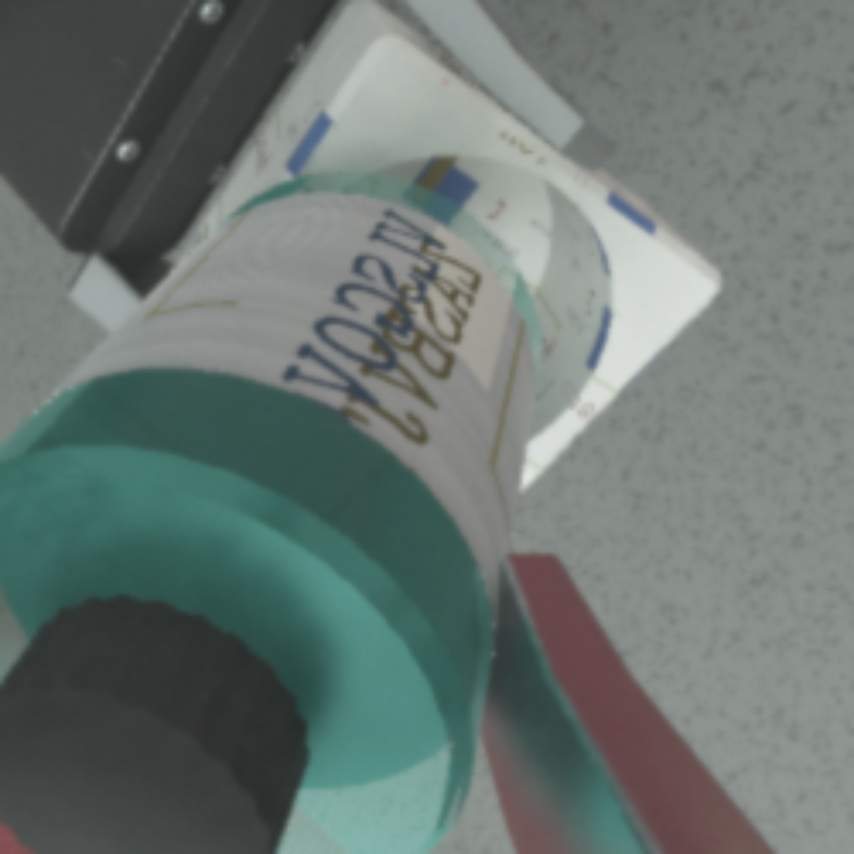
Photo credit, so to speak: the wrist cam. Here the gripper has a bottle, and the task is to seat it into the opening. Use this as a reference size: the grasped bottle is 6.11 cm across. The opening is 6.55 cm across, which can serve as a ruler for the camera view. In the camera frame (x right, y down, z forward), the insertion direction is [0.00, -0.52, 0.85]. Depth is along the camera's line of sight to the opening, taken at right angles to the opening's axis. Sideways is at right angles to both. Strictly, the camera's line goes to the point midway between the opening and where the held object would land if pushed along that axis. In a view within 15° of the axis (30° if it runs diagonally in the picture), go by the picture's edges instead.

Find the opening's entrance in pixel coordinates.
(434, 330)

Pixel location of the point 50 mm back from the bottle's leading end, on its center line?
(268, 513)

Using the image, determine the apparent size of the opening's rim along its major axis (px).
362 px

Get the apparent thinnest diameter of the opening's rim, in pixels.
311 px

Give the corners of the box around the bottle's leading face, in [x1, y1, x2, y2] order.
[201, 180, 529, 483]

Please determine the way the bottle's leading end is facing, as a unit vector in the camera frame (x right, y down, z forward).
[0.33, -0.51, 0.80]

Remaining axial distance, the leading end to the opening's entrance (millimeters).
14.8 mm

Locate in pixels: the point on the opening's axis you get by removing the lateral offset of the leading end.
(448, 367)

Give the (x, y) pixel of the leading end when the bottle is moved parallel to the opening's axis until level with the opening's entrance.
(348, 308)

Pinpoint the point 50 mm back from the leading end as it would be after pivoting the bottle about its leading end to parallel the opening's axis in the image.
(396, 521)

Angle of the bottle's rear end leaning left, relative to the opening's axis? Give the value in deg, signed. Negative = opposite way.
+18

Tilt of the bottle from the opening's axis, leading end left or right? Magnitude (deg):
Right, 18°

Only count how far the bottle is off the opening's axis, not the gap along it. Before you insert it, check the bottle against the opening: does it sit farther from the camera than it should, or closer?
Closer

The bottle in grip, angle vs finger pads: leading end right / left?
Right
